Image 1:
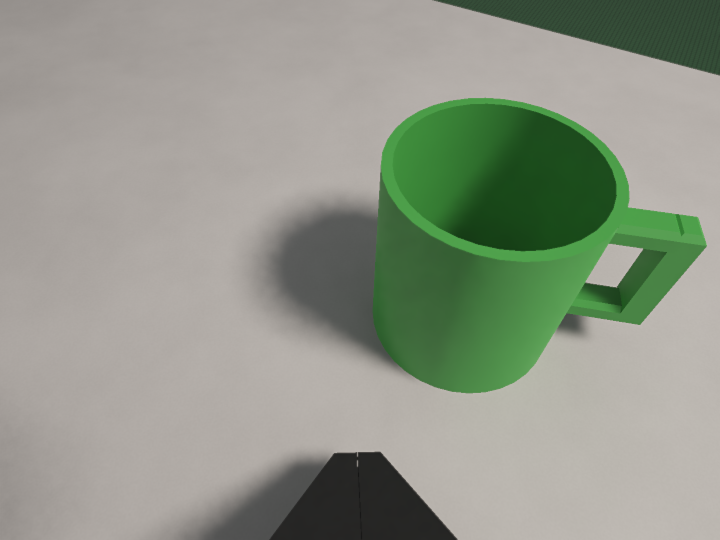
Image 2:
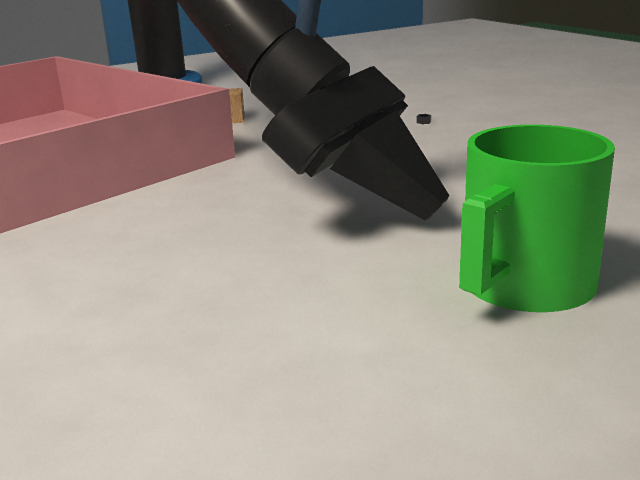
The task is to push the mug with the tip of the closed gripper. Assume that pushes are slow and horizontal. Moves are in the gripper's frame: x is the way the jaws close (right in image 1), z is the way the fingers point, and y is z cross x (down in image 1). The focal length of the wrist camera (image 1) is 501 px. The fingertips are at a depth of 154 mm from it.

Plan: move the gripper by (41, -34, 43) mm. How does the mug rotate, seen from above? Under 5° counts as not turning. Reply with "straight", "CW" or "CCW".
straight

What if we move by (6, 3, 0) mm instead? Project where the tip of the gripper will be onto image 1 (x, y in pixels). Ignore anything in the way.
(378, 483)
